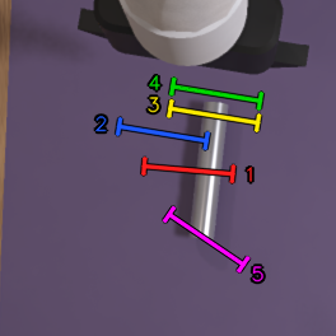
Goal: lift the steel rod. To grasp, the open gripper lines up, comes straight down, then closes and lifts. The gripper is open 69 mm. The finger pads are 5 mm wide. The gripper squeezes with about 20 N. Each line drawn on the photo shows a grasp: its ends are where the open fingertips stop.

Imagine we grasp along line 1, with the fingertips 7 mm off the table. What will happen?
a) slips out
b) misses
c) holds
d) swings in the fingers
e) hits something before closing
c
